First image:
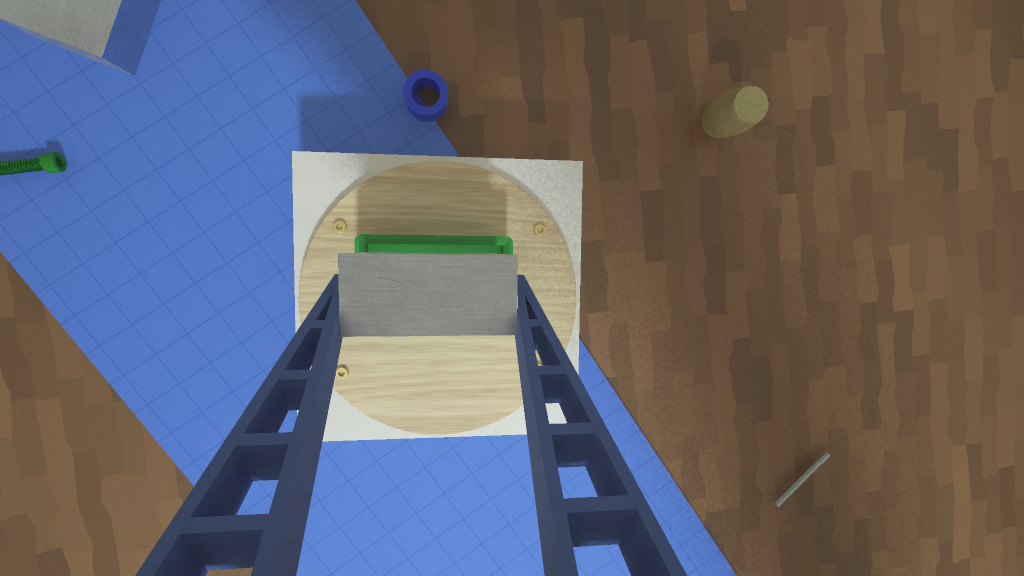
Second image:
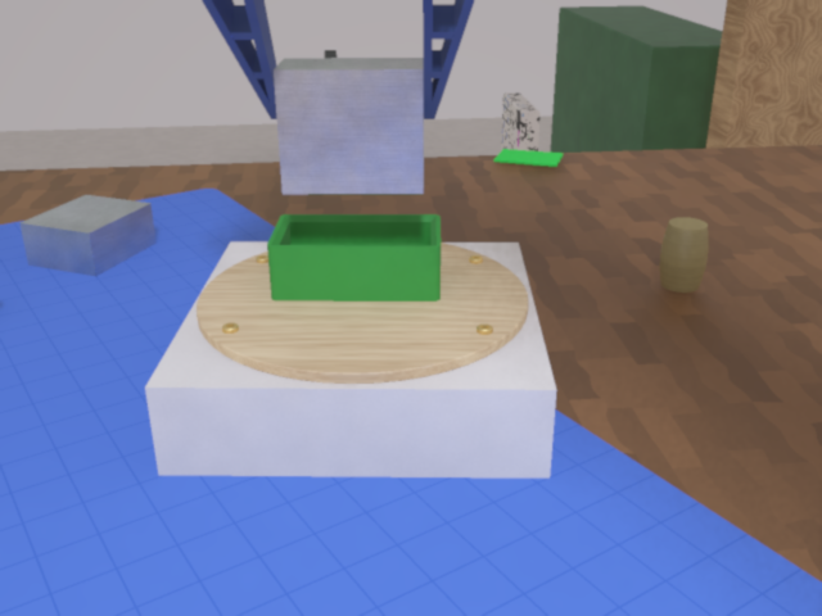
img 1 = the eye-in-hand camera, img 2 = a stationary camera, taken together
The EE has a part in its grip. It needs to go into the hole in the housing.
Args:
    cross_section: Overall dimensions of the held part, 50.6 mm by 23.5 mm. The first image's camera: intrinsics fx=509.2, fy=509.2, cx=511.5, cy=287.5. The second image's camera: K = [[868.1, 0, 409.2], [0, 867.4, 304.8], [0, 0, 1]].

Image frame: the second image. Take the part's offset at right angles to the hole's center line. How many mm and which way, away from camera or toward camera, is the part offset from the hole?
1 mm toward the camera.
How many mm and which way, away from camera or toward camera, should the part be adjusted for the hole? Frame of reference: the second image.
1 mm away from the camera.
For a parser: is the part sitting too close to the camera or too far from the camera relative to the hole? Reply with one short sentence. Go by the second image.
It is too close to the camera.
